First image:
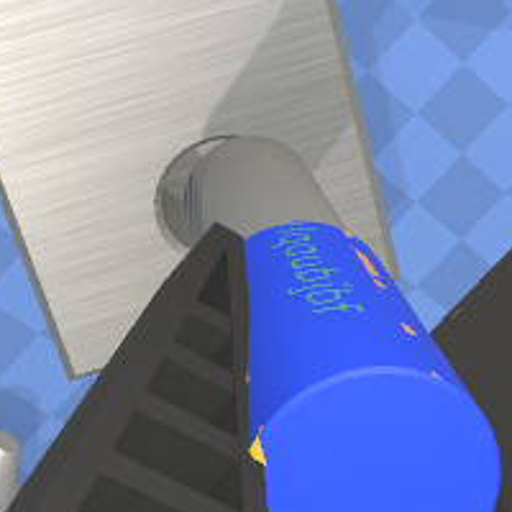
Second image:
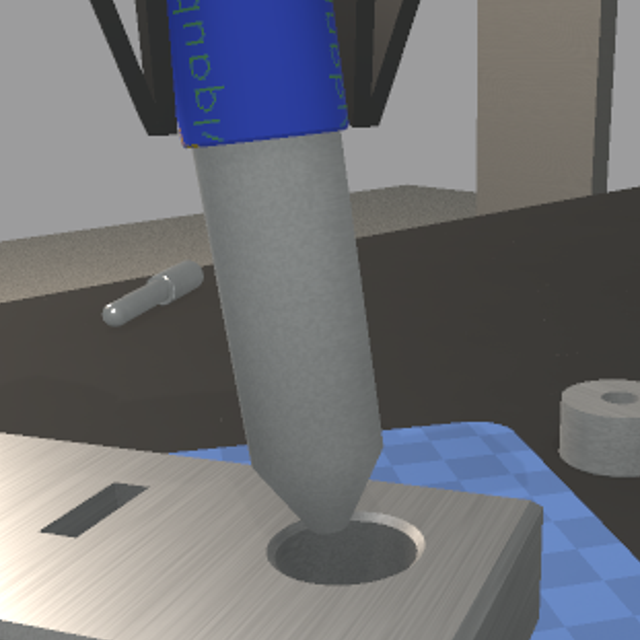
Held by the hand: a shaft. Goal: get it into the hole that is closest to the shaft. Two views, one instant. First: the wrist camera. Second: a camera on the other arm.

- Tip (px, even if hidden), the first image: (240, 177)
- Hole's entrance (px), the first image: (227, 202)
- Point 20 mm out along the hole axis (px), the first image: (240, 250)
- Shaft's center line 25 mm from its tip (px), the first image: (258, 220)
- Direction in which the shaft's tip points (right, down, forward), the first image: [-0.19, -0.23, 0.95]
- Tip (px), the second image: (329, 526)
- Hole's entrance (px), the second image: (346, 545)
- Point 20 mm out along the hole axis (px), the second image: (340, 433)
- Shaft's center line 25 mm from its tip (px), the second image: (306, 384)
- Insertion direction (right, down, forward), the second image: [0.01, 0.92, 0.40]
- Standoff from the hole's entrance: 1.2 mm
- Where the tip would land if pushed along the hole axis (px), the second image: (329, 532)
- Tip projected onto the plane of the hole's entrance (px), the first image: (240, 174)

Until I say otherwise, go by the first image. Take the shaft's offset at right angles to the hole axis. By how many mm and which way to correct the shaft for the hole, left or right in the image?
3.7 mm left

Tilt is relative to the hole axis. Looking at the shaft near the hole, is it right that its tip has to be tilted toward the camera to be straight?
Yes

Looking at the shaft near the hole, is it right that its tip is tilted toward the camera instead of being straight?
No

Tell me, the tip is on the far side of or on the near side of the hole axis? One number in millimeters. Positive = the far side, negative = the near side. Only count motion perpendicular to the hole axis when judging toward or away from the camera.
-4.5

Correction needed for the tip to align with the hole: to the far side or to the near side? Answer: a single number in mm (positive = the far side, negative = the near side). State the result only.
+4.5

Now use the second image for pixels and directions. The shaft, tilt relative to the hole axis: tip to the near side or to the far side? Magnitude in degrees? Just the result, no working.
Near side, 4 degrees
